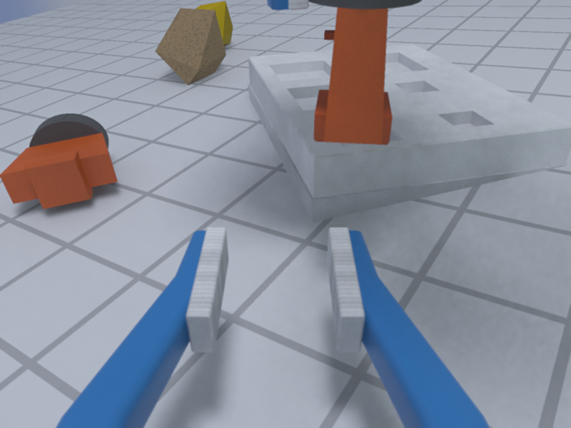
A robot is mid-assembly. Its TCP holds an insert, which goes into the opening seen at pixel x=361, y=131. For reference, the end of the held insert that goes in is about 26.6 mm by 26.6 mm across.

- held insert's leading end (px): (351, 129)
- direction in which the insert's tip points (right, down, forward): [0.00, 0.84, 0.54]
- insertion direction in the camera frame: [0.02, 0.85, 0.53]
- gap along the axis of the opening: 27 mm
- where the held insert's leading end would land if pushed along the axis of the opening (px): (347, 190)
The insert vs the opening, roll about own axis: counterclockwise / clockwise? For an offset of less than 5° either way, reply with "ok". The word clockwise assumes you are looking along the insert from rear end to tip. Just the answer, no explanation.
clockwise
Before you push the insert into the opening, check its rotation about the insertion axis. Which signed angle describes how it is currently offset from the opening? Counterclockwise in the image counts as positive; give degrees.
-20°
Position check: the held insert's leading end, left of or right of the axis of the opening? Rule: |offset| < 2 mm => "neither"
left
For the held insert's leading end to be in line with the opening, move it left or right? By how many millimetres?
5 mm right
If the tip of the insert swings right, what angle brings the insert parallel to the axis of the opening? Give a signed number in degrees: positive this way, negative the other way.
1
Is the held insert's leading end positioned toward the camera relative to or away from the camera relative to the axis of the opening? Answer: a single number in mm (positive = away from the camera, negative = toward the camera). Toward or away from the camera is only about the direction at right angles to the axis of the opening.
-64
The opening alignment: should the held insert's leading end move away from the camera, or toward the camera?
away
